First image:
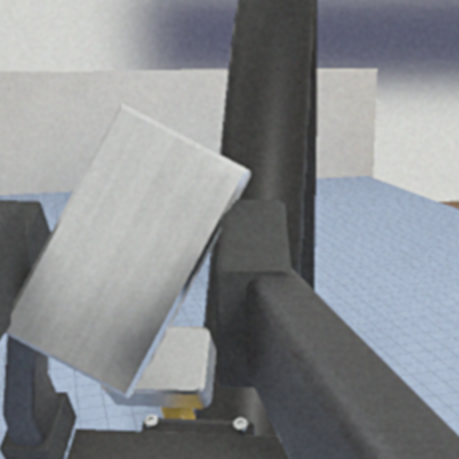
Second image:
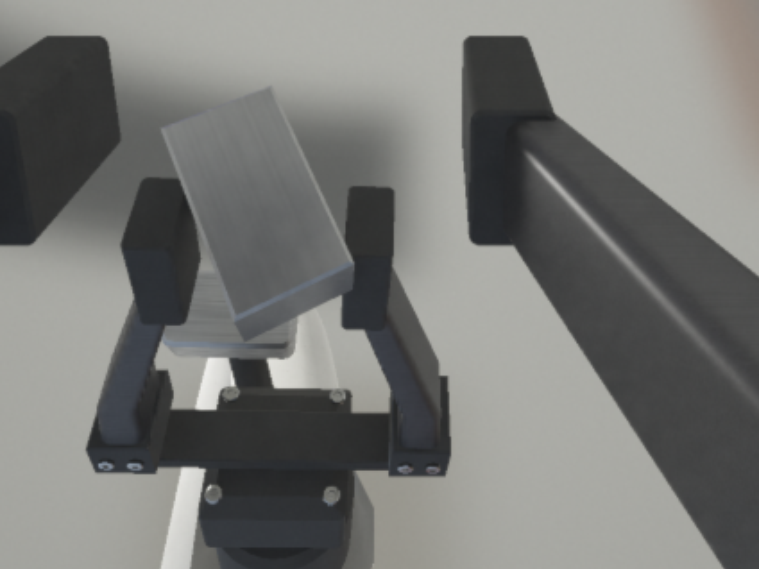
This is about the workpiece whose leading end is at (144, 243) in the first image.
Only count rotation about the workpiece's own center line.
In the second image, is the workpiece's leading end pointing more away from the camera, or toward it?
toward
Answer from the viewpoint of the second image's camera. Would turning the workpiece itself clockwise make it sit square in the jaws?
yes
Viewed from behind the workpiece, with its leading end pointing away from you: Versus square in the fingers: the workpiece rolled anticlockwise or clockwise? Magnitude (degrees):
clockwise, 28°
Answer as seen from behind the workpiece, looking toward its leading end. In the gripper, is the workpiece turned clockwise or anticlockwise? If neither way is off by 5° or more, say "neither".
clockwise
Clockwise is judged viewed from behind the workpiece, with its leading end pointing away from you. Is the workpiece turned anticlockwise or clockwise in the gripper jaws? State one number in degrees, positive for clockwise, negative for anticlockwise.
28
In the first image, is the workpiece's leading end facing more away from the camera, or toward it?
away
